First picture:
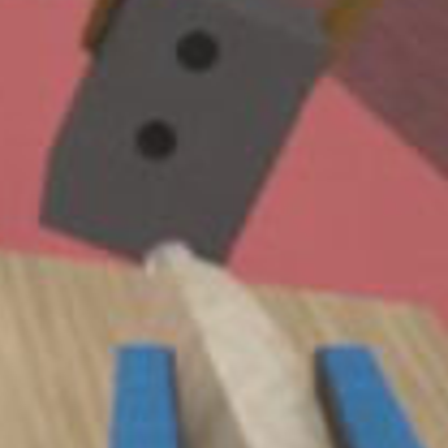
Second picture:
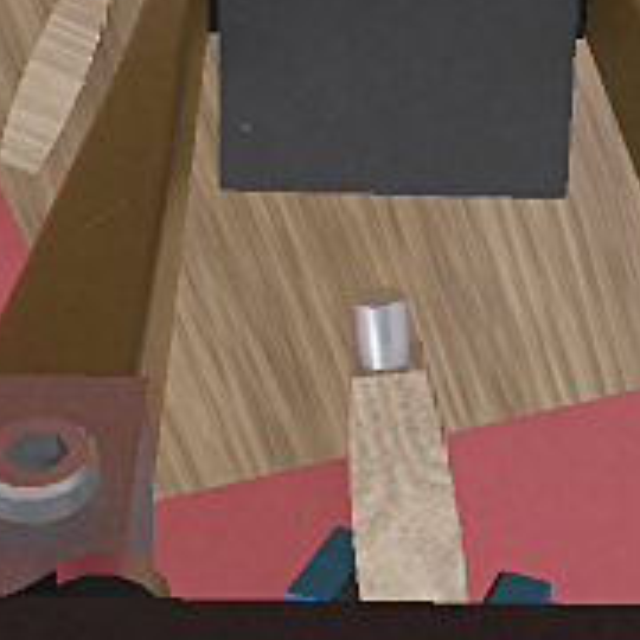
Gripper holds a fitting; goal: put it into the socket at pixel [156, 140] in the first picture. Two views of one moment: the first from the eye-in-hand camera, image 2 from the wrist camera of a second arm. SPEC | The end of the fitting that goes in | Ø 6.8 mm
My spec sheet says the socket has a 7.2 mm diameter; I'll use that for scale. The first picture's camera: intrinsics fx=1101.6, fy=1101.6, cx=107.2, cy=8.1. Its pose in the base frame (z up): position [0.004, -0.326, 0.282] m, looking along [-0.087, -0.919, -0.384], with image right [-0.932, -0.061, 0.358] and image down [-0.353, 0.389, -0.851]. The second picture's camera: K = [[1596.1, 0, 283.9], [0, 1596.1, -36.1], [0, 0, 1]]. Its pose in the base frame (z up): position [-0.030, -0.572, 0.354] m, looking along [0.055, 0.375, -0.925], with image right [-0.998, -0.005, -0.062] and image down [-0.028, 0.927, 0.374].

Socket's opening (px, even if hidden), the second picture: (347, 111)
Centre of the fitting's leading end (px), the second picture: (379, 296)
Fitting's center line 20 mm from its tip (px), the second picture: (397, 450)
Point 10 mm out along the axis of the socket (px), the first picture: (158, 162)
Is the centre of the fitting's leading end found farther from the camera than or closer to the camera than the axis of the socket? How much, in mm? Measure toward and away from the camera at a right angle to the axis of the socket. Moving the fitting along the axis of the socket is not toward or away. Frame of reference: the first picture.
9 mm farther
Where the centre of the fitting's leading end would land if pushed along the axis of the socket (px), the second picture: (385, 91)
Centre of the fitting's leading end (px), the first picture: (168, 262)
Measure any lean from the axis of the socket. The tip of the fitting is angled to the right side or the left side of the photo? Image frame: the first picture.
It is angled to the left side.
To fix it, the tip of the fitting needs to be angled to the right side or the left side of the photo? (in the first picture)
It needs to be angled to the right side.
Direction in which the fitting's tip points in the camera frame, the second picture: [-0.12, -0.98, -0.16]
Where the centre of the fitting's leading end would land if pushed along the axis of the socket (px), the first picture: (160, 192)
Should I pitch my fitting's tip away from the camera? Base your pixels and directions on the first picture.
Yes.
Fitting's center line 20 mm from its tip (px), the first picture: (199, 333)
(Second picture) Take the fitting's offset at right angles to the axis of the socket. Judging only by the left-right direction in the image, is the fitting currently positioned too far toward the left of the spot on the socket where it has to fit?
No
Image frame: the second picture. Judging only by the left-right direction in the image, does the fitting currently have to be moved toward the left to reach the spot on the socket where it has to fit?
Yes
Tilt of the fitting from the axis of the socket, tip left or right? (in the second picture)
Left
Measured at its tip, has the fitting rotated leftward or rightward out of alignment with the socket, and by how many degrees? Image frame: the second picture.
Leftward, 8°
